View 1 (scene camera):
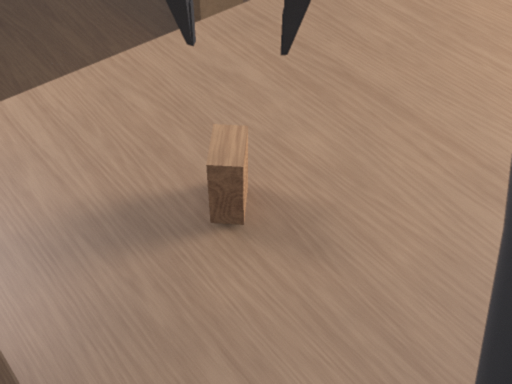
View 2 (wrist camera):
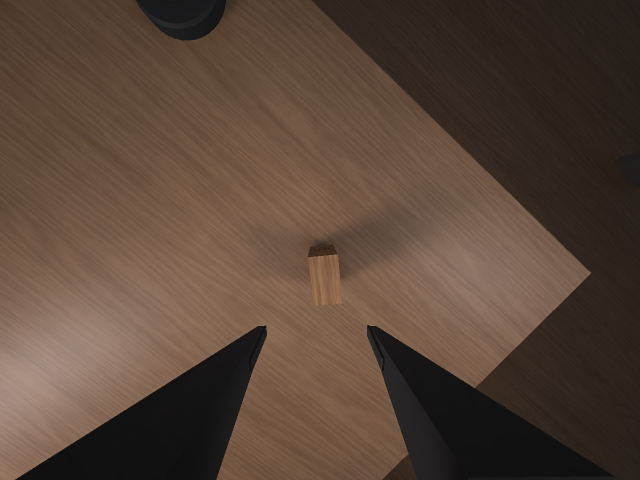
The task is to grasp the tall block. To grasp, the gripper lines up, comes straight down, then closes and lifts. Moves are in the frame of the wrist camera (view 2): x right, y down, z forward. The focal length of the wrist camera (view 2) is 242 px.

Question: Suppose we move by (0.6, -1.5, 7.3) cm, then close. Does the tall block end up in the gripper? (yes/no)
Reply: no

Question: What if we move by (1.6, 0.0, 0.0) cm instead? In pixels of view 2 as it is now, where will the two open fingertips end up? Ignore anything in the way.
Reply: (293, 330) and (393, 330)

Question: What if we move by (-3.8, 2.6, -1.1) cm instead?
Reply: (193, 384) and (302, 384)

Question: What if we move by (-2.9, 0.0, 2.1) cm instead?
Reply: (231, 318) and (319, 318)

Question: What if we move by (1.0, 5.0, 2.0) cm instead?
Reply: (287, 392) and (375, 391)

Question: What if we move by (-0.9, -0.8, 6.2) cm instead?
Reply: (272, 294) and (342, 294)

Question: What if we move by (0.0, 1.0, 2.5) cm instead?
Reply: (274, 331) and (360, 331)
